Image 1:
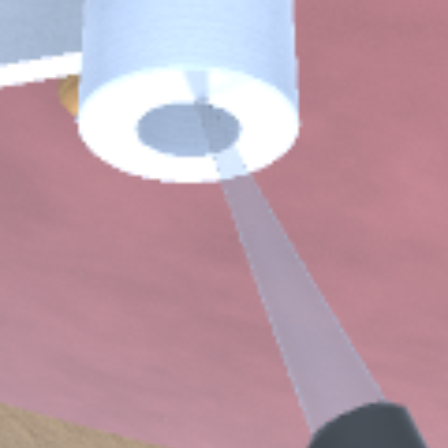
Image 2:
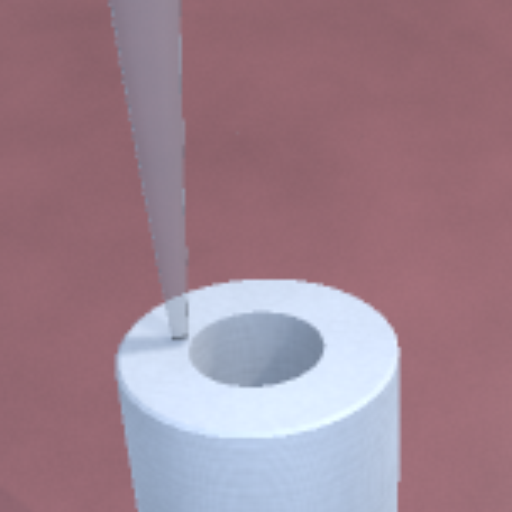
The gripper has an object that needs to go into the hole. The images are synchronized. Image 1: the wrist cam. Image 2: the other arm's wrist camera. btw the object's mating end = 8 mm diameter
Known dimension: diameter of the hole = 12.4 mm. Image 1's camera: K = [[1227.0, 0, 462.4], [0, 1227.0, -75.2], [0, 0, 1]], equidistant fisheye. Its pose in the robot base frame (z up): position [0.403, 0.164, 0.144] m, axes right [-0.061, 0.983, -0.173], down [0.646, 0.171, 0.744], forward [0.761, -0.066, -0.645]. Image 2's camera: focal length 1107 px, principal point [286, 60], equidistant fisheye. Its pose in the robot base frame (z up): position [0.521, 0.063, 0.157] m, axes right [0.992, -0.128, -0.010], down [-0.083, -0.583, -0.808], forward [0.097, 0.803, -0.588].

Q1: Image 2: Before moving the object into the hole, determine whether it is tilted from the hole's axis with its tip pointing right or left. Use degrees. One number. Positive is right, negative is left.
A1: 1
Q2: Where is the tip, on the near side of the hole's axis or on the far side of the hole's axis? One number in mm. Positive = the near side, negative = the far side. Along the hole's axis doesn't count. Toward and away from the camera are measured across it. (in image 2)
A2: -2.2
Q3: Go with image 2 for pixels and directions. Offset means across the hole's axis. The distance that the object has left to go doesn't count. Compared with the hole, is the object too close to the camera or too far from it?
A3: Too far
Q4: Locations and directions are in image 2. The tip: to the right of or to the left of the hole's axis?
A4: Left
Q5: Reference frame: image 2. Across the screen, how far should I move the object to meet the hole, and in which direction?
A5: 6.9 mm to the right
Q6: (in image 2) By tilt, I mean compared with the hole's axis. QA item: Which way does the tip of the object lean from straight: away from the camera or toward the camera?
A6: The tip leans 20° toward the camera.
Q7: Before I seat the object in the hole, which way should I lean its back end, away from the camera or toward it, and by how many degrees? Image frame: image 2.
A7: Toward the camera, by 20 degrees.
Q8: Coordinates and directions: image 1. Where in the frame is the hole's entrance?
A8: [188, 130]
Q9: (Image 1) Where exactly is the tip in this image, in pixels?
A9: [201, 100]
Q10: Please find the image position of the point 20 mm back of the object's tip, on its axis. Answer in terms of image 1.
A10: [268, 249]
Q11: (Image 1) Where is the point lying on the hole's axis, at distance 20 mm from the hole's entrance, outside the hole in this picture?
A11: [190, 288]
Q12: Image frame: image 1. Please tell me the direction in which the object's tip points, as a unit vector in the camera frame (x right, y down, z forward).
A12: [-0.45, -0.69, 0.57]
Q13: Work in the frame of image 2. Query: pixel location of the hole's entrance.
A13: [256, 347]
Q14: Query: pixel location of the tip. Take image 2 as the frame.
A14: [180, 337]
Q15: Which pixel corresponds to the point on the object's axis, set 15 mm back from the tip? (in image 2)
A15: [162, 178]
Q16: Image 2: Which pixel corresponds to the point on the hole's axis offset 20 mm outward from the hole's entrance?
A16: [242, 147]
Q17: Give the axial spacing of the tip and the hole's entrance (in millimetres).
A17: 0.4
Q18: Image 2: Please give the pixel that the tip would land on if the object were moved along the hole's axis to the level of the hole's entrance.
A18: [180, 341]
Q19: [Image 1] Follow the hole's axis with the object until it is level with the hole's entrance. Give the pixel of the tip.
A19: [201, 98]
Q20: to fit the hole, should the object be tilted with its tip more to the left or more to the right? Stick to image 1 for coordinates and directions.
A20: right
